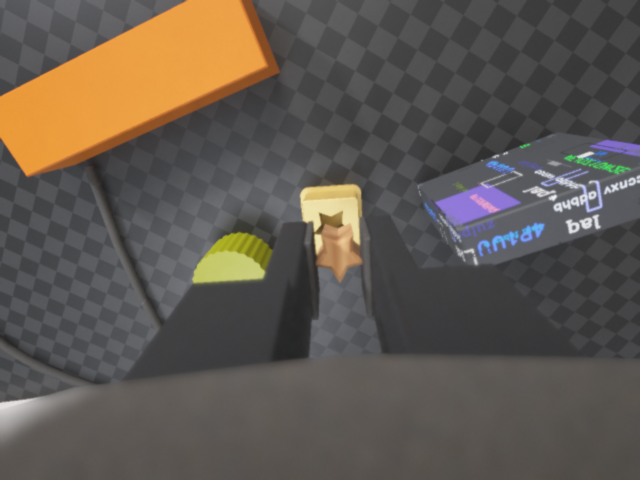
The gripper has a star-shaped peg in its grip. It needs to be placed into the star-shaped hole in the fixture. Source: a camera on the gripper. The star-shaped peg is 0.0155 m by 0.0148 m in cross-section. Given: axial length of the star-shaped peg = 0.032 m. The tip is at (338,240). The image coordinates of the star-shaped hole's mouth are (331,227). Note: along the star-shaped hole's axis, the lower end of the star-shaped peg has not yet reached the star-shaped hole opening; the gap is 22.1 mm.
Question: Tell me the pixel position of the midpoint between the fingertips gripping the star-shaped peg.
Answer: (338,254)
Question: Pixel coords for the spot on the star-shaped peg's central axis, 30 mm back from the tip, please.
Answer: (338,255)
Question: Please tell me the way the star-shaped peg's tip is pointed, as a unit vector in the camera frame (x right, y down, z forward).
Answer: [0.06, -0.15, 0.99]
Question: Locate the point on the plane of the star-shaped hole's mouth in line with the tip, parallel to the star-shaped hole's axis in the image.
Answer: (338,221)
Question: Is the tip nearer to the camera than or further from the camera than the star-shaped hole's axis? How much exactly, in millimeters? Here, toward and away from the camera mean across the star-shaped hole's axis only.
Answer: Nearer, 2.5 mm
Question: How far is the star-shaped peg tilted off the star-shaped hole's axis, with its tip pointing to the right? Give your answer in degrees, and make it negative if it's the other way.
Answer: 1
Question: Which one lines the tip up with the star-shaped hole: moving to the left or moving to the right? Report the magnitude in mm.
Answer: Left, 3.0 mm
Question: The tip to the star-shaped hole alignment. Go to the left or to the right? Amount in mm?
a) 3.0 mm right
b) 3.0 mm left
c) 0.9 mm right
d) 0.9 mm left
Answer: b
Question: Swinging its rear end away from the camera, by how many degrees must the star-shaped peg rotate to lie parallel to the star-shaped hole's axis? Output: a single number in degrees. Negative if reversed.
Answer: 13
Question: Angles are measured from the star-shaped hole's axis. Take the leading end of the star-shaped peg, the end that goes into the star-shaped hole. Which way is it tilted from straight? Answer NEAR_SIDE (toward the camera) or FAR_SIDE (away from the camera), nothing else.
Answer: FAR_SIDE
